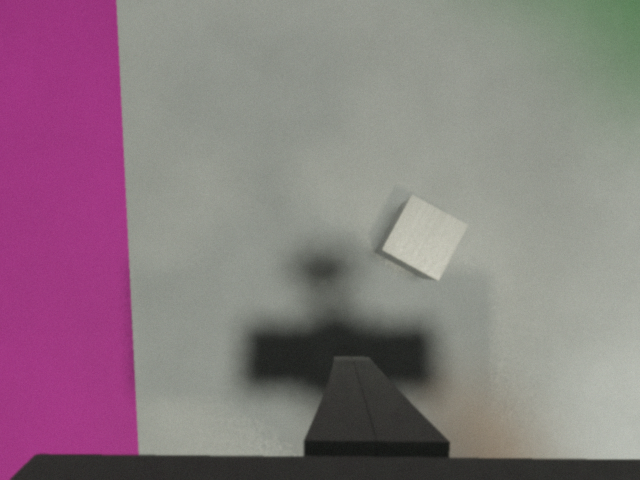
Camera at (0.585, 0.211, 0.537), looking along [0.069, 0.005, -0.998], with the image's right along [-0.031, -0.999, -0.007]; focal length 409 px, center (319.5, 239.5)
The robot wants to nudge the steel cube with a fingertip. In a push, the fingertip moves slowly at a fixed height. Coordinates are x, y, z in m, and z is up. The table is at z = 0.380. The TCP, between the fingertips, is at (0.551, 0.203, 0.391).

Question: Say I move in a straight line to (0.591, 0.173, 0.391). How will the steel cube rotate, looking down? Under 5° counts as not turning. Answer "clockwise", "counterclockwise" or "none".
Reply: counterclockwise

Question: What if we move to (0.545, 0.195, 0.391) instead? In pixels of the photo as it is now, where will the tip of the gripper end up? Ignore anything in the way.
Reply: (373, 381)

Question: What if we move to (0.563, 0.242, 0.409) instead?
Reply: (227, 343)

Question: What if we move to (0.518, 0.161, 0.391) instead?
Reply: (475, 457)

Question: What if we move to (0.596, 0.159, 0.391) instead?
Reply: (468, 233)

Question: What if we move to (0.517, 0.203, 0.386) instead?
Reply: (353, 459)
